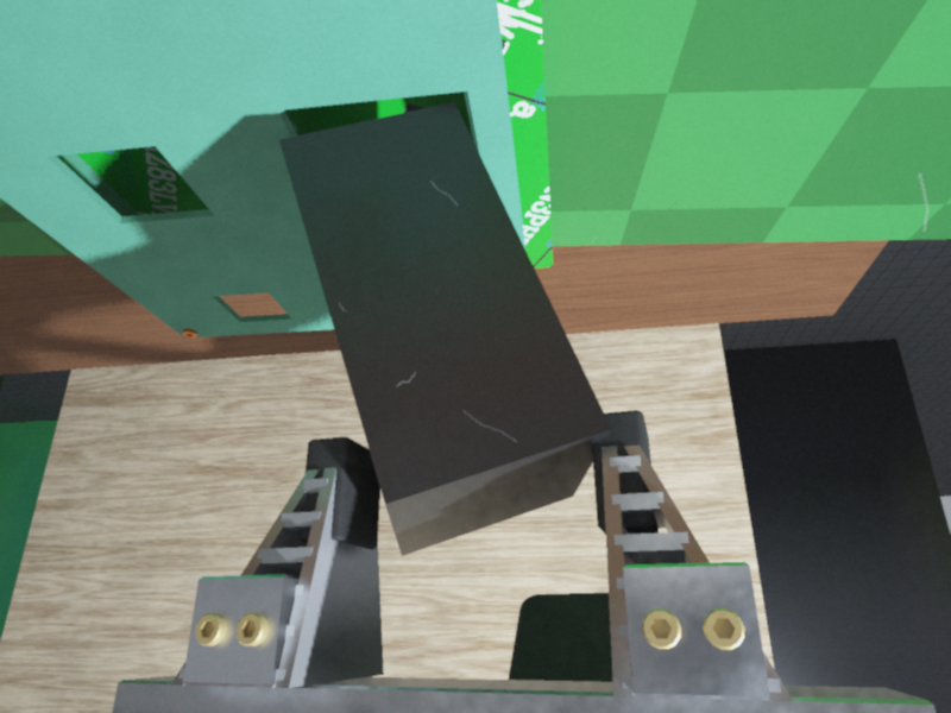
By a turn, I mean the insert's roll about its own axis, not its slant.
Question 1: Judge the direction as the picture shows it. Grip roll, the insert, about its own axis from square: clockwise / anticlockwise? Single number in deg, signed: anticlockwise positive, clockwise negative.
-20.3
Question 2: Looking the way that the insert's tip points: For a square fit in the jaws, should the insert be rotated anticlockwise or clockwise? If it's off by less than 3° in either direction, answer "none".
Anticlockwise
